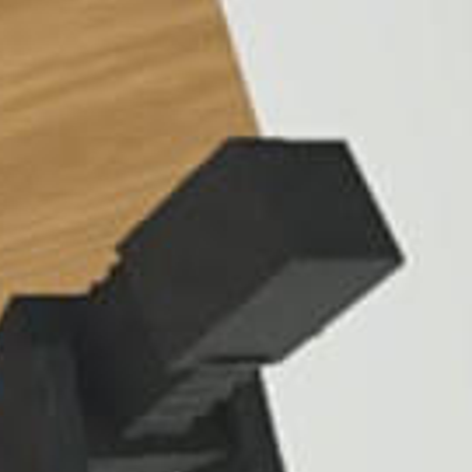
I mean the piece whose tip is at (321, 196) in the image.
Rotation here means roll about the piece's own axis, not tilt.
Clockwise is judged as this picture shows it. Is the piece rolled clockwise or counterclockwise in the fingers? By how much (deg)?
5° clockwise
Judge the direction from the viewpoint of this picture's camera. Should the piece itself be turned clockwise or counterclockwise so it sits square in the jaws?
Counterclockwise
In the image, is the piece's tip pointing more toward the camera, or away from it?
Toward
